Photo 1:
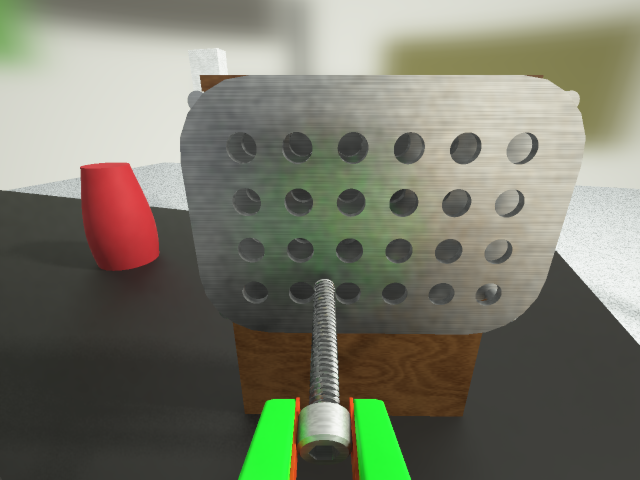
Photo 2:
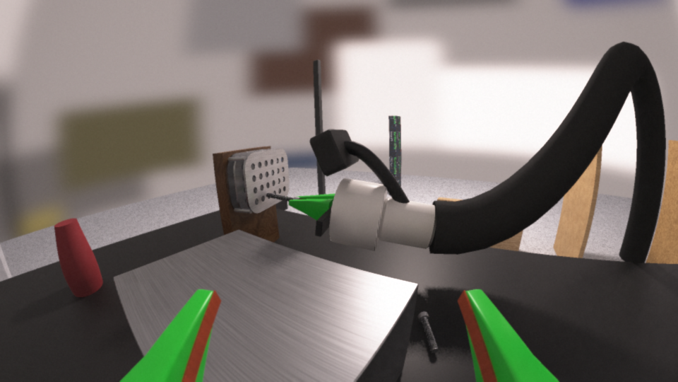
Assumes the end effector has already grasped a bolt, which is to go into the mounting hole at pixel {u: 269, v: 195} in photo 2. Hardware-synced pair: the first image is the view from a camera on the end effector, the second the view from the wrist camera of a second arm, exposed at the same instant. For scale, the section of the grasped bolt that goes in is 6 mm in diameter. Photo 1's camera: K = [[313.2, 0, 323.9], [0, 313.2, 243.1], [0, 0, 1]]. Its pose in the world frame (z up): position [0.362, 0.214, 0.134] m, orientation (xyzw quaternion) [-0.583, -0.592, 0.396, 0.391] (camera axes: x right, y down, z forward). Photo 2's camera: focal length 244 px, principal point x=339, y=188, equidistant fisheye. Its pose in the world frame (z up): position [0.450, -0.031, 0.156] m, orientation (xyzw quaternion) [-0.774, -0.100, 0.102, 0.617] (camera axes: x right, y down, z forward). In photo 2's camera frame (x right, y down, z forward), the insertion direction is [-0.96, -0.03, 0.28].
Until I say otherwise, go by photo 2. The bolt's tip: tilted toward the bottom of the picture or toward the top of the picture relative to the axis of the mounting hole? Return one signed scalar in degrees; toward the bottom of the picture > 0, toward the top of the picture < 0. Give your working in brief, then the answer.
Tip at x=267, y=194
30 mm back along its center line: x=288, y=199
If it were straight, that would be at x=288, y=195
The difference has a component of 3.6 px toward the bottom of the picture
At about 0.86 px/mm, that's 3.6 / 0.86 = 4.2 mm
Its tail end leans asin(4.2 / 30) = 8° that way, so its tip points toward the top of the picture
Final answer: -8
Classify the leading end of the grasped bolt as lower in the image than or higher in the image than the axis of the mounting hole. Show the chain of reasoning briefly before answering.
Tip at x=267, y=194, mounting hole at x=269, y=195
Gap along the axis ≈ 2.1 mm
Pushed straight in, it lands at x=265, y=194
Its miss has a component of 1.2 px toward the top of the picture
Scale that way ≈ 0.81 px/mm
Offset = 1.2 / 0.81 = 1.5 mm
Final answer: Higher
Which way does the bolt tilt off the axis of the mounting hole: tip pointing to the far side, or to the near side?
Near side
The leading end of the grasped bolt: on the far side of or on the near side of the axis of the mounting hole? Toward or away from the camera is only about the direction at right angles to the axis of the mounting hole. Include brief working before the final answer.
Photo 2: tip at x=267, y=194, mounting hole at x=269, y=195
Photo 1: tip at x=324, y=286, mounting hole at x=348, y=293
Let g be the gap along the axis, d the offset away from photo 2's camera, and s the offset downward in photo 2
s ≈ -1.5 mm
In photo 2 it looks -2.3 mm out along the axis: 0.84 g + 0.54 d = -2.3
In photo 1 it looks -6.4 mm across the axis (right is positive): 0.92 d - 0.38 s = -6.4
Solving: g = 2.1 mm, d = -7.6 mm
Final answer: Near side
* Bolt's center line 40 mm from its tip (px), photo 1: x=324, y=432
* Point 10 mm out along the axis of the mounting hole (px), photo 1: x=350, y=313
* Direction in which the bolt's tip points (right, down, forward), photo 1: [0.00, -0.51, 0.86]
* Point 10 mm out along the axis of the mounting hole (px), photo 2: x=275, y=196
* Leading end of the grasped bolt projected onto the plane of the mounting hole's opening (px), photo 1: x=324, y=282
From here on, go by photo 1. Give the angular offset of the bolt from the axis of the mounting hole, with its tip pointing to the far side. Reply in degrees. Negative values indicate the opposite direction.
-9
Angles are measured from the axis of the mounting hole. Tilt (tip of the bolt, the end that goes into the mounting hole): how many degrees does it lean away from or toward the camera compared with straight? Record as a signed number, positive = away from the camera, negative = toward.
-9°
